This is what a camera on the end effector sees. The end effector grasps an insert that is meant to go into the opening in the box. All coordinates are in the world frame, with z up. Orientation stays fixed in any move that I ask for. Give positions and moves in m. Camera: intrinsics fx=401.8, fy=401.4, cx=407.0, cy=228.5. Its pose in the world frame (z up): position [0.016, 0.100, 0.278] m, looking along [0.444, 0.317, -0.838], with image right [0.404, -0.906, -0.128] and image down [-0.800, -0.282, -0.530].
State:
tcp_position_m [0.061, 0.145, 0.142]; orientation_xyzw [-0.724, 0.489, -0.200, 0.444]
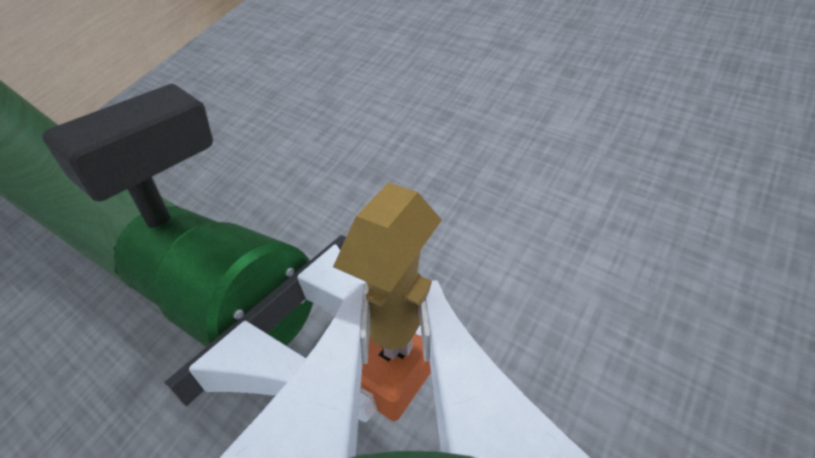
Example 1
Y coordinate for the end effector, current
0.145 m

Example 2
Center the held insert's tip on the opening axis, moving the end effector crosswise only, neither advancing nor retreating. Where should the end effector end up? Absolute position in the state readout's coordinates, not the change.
[0.061, 0.147, 0.142]

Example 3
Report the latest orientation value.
[-0.724, 0.489, -0.200, 0.444]

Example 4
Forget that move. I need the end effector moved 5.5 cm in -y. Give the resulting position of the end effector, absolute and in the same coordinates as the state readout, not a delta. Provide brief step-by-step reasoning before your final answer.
Now at [0.061, 0.145, 0.142]
Move by [0.000, -0.055, 0.000]
x: 0.061 + 0.000 = 0.061
y: 0.145 - 0.055 = 0.090
z: 0.142 + 0.000 = 0.142
Final answer: [0.061, 0.090, 0.142]
